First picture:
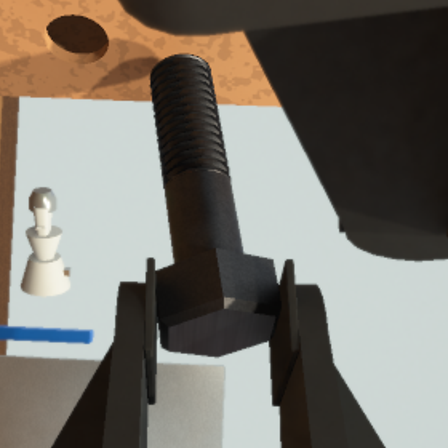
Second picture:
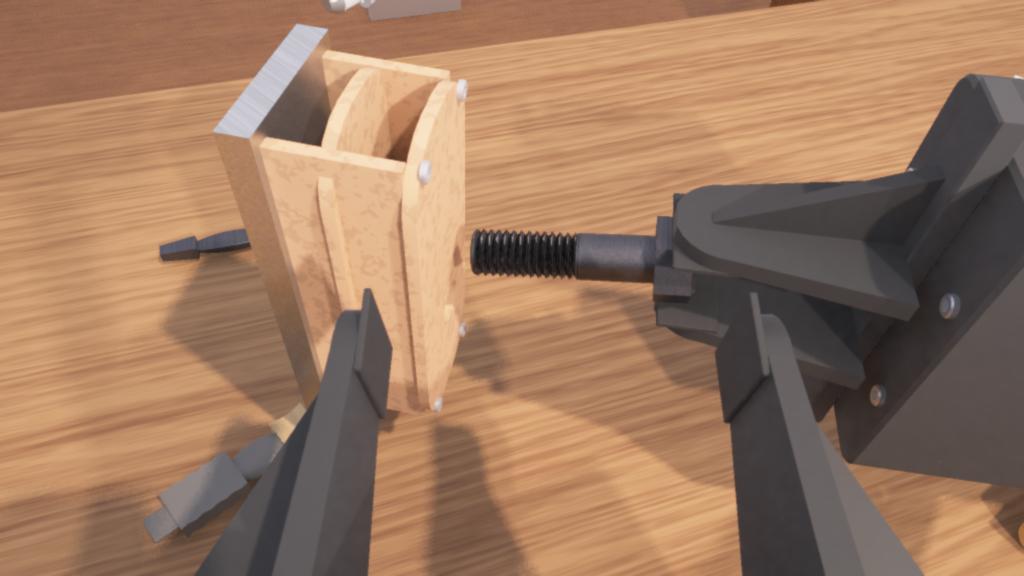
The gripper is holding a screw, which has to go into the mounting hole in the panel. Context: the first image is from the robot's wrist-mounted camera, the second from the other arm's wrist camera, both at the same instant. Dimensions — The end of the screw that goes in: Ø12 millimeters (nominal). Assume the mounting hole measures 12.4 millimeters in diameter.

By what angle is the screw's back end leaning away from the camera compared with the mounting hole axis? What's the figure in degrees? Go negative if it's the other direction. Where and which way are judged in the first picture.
2

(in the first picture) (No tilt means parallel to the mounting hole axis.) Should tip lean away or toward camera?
away

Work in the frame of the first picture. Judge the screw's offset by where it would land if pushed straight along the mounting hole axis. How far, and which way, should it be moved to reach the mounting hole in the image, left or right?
20 mm left

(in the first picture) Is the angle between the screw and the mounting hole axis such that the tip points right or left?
left

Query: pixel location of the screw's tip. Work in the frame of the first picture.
[179, 74]

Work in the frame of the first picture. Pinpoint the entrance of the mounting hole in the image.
[76, 40]

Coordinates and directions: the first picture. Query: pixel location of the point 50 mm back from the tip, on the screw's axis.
[217, 312]

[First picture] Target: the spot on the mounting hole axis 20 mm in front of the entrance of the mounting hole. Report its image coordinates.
[64, 118]

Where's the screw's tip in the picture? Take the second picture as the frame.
[475, 251]

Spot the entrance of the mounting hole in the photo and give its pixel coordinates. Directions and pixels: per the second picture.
[450, 301]

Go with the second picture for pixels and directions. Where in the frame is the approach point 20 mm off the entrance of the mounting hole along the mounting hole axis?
[521, 316]

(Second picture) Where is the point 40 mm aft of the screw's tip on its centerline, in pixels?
[636, 258]

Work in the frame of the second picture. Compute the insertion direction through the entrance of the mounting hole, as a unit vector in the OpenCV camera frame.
[-0.98, -0.19, 0.09]

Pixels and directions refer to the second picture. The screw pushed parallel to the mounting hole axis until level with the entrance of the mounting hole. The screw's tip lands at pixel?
[450, 247]

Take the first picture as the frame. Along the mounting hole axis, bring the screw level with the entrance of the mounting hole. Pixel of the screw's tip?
[181, 50]

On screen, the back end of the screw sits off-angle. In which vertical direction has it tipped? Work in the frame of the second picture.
Up

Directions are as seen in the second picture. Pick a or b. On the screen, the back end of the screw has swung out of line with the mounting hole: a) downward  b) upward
b
